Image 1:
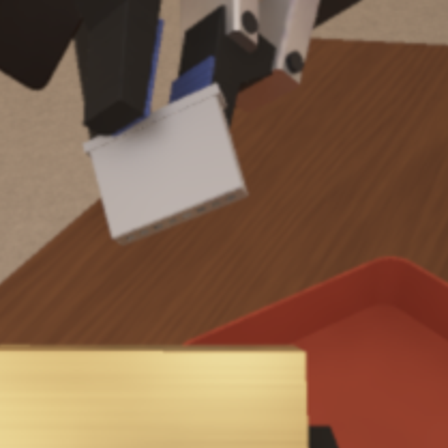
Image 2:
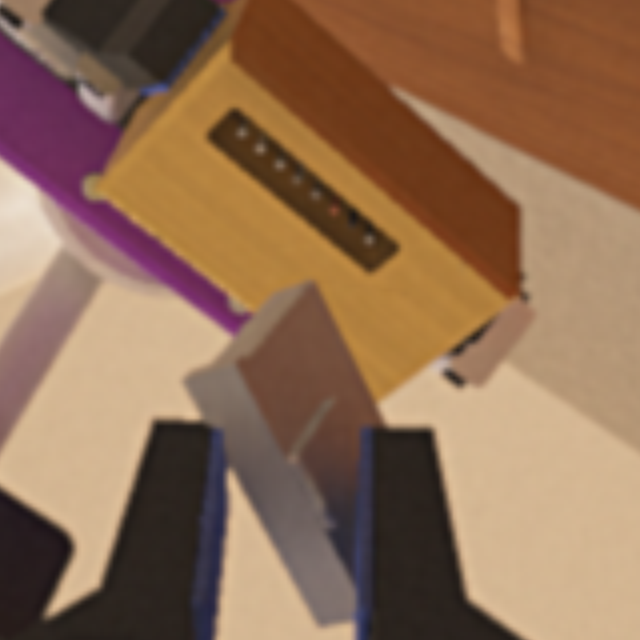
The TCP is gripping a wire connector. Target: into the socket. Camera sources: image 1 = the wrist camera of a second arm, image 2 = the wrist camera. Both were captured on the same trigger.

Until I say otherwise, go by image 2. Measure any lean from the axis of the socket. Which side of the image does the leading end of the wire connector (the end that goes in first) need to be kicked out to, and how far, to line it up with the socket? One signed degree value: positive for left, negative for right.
14°
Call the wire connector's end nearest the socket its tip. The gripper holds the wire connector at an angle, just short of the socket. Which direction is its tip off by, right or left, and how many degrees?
Right, 14 degrees
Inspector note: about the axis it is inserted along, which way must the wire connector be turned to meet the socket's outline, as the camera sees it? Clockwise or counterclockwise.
counterclockwise
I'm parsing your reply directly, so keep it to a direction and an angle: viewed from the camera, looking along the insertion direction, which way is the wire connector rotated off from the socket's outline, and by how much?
clockwise 19°
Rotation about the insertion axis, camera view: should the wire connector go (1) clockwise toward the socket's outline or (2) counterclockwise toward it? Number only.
2
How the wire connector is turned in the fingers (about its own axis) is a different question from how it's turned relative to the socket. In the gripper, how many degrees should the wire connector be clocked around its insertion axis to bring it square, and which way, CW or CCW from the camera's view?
29° CW
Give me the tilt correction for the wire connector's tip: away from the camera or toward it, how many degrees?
Toward the camera, 6°
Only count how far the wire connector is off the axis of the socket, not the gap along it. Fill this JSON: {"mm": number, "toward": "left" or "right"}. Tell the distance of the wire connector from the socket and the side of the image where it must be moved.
{"mm": 10, "toward": "left"}
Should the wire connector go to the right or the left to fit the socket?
It should go to the left.
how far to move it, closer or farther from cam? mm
closer, 5 mm
